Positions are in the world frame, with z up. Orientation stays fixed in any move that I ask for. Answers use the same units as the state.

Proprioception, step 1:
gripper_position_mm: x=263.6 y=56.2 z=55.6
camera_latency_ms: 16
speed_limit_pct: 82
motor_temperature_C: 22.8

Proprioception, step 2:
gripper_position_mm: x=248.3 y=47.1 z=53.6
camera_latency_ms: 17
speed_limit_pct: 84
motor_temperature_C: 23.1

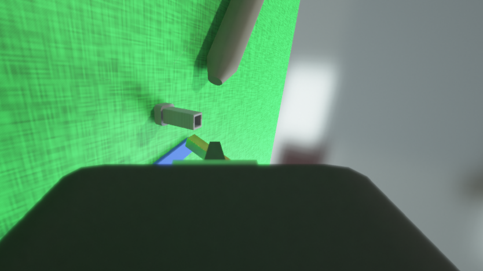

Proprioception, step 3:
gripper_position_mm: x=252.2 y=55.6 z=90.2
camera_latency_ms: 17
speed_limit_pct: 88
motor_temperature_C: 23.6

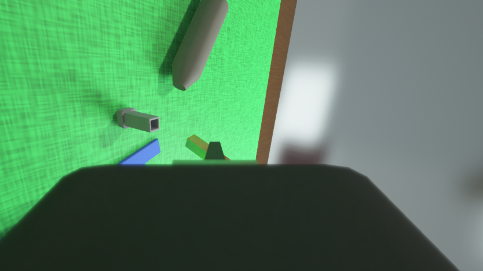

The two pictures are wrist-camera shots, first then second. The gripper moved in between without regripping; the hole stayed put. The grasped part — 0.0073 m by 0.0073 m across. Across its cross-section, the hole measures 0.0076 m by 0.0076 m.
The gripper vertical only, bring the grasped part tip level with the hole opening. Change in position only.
x=0.0 y=0.0 z=-39.1
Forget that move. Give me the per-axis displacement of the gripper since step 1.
x=-11.4 y=-0.6 z=34.6
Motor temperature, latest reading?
23.6 C
